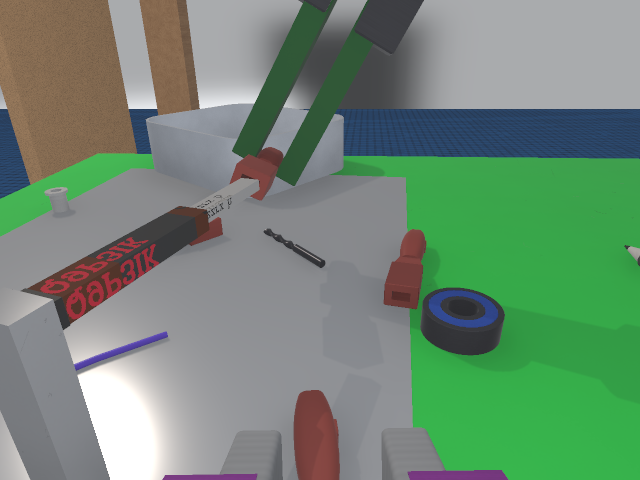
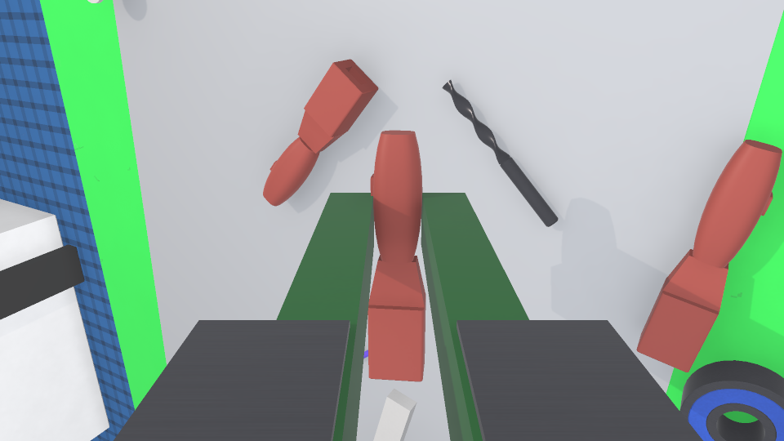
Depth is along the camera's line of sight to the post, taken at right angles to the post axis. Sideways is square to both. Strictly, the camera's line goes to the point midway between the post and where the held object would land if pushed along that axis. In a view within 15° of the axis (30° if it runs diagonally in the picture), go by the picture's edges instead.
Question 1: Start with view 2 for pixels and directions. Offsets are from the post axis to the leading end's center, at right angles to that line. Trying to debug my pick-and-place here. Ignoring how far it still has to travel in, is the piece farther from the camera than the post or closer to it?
Farther

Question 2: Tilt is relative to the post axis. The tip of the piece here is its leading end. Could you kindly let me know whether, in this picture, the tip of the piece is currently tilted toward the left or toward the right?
The tip is tilted toward the right.

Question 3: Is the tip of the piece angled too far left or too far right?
Too far right

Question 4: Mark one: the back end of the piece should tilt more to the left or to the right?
right

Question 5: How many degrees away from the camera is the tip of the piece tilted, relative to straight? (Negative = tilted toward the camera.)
-10°

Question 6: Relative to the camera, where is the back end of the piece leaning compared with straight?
Away from the camera

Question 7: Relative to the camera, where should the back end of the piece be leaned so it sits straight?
Toward the camera

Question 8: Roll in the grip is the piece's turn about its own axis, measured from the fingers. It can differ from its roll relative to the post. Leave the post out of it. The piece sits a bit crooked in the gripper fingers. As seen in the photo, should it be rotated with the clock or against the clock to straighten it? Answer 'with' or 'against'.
against

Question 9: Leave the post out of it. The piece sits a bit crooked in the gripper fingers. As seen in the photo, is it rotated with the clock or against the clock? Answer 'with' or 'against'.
with

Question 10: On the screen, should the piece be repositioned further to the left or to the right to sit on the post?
It should be repositioned further to the right.

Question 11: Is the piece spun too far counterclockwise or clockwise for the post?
Counterclockwise

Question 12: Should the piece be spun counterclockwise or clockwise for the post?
Clockwise
